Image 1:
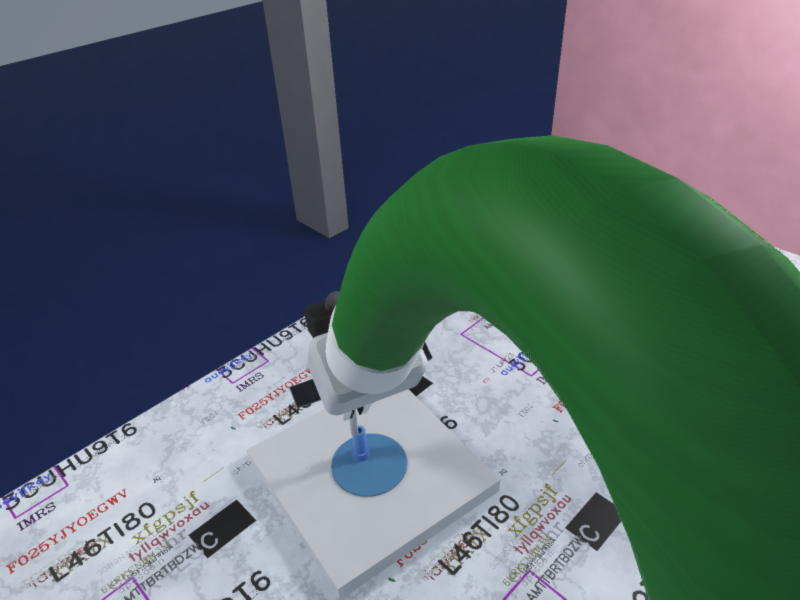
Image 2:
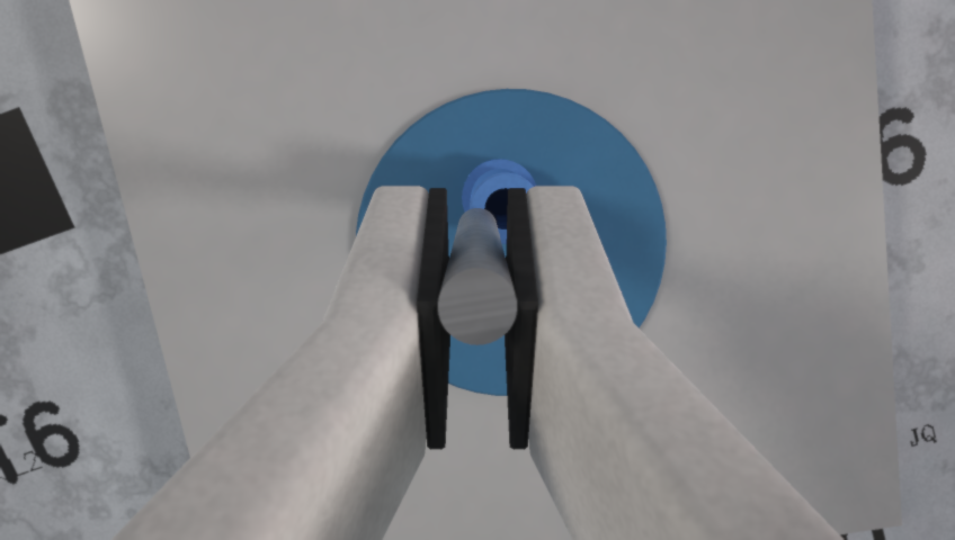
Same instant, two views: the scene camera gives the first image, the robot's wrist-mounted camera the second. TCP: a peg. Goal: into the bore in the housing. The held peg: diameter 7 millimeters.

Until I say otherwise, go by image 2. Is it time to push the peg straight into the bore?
No. Move the peg 5 mm right and 3 mm up in the image. Then guide it straight in.
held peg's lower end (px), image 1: (354, 433)
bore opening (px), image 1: (358, 430)
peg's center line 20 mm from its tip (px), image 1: (353, 419)
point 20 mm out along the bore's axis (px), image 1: (356, 416)
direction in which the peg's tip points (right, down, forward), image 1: [0.03, 0.79, 0.62]
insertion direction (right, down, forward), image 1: [0.03, 0.79, 0.62]
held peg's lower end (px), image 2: (477, 227)
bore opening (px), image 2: (505, 209)
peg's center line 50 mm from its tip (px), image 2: (477, 281)
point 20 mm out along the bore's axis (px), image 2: (510, 220)
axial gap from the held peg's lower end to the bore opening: 1 mm
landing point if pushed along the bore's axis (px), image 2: (477, 226)
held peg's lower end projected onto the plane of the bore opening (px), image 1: (354, 434)
